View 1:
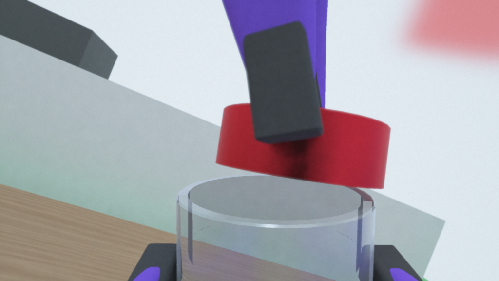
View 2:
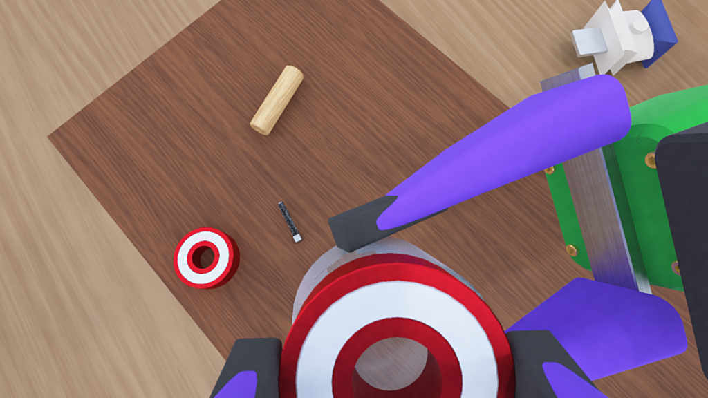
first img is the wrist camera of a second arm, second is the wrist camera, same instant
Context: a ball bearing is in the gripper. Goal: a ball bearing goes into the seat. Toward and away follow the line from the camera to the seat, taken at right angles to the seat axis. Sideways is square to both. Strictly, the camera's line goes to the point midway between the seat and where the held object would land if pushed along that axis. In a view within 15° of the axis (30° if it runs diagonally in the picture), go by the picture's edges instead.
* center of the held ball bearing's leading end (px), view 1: [295, 173]
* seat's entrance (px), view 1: [273, 191]
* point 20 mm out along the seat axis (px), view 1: [274, 112]
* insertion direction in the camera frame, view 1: [-0.01, 1.00, 0.06]
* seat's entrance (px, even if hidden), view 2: [400, 364]
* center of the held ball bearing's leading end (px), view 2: [389, 352]
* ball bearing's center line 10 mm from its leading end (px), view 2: [394, 372]
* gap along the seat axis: 4 mm
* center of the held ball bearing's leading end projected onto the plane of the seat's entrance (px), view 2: [385, 343]
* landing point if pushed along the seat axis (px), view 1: [294, 189]
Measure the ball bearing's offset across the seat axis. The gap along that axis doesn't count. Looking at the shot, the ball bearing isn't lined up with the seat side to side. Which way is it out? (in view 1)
Right
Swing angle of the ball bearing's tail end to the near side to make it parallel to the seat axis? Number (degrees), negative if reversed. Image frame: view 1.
7
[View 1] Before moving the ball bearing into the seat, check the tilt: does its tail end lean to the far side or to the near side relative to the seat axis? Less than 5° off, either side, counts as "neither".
far side
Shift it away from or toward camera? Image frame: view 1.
Toward
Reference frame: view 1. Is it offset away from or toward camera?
Away
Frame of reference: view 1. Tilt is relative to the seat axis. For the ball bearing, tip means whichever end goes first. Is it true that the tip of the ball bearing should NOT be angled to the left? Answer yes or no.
yes
